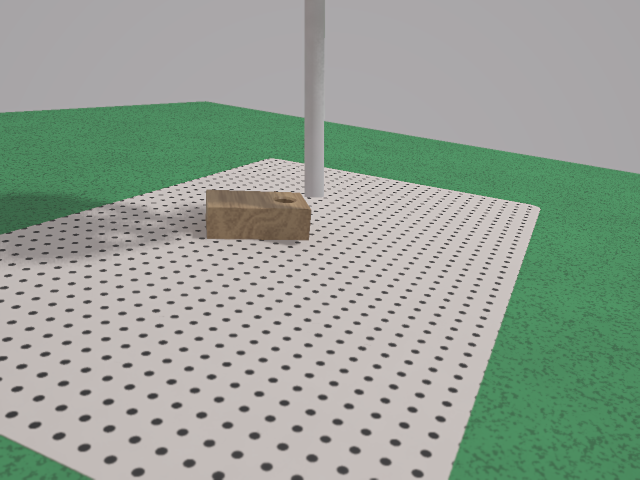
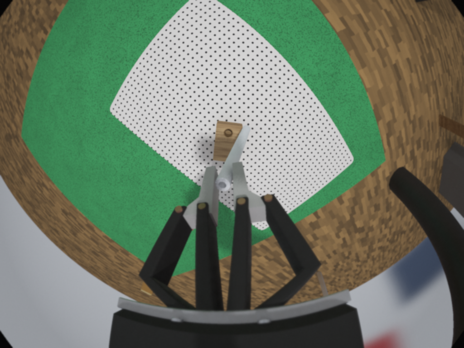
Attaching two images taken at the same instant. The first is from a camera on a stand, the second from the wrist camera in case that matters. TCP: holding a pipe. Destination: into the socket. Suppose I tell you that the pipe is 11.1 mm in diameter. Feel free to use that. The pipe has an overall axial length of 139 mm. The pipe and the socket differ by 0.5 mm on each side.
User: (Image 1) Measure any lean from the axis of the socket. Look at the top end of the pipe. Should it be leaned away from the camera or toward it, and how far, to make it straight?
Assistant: Toward the camera, 9 degrees

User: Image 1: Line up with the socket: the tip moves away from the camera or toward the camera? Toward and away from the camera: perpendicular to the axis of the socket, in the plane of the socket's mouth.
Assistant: Away

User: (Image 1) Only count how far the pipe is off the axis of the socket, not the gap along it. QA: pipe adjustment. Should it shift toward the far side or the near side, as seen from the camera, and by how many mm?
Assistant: Far side, 21 mm

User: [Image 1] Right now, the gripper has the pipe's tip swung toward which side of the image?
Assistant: Right

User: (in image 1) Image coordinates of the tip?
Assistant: (314, 196)

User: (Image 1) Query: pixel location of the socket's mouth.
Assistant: (284, 199)

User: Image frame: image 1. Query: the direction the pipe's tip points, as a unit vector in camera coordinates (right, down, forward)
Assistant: [0.00, 0.99, 0.17]

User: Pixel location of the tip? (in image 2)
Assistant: (246, 129)

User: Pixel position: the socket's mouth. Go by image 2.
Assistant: (228, 133)

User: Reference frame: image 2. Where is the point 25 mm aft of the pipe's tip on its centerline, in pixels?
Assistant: (244, 134)

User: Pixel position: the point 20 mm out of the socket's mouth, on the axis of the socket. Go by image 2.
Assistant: (227, 137)

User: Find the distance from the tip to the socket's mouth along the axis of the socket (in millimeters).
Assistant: 9

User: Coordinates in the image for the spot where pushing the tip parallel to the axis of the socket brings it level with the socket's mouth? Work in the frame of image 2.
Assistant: (246, 127)

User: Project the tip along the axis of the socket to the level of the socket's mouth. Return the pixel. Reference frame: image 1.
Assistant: (312, 211)
